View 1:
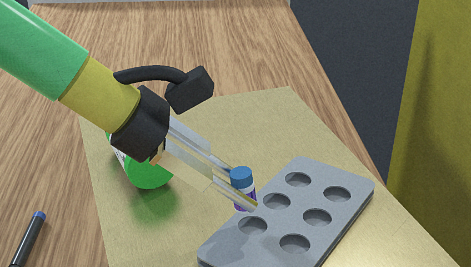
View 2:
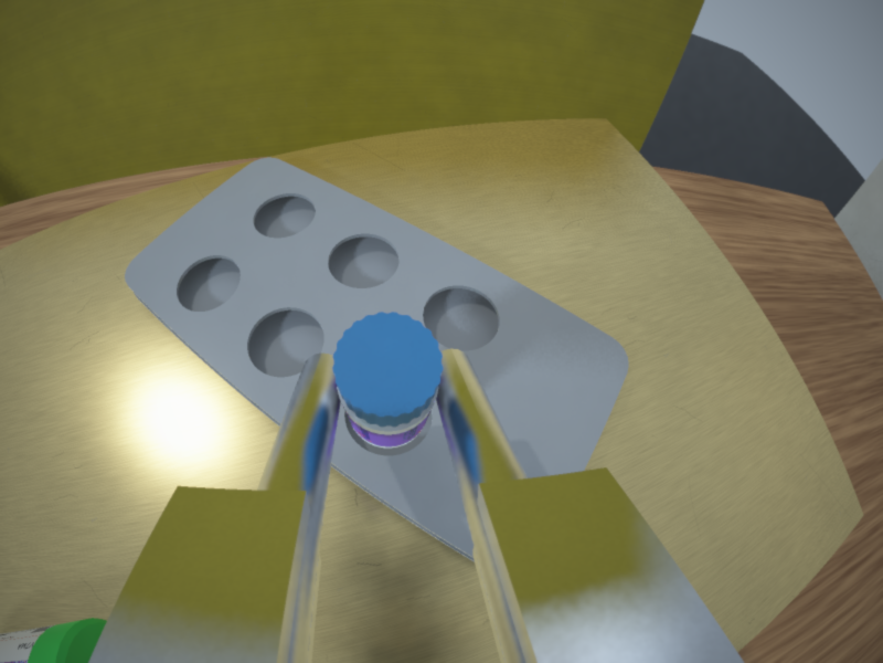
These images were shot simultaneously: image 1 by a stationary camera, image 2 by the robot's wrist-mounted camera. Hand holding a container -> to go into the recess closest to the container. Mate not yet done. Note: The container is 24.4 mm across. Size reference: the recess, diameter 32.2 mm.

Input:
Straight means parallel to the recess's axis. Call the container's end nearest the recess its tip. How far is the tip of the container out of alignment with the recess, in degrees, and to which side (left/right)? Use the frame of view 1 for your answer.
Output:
8.1 degrees, right
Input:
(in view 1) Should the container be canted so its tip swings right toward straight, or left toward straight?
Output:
Left
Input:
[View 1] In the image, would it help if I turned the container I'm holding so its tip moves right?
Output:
No
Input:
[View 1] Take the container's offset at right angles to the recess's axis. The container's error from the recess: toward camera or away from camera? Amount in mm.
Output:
Toward camera, 1 mm.
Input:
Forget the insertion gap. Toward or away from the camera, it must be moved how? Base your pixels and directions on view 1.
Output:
Away from the camera
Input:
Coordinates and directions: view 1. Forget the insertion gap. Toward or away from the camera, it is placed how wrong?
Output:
Too much toward the camera
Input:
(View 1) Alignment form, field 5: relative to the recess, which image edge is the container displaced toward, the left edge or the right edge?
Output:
Left edge
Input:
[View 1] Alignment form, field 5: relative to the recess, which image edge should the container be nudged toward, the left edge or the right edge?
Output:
Right edge
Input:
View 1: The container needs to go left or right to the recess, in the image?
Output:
Right
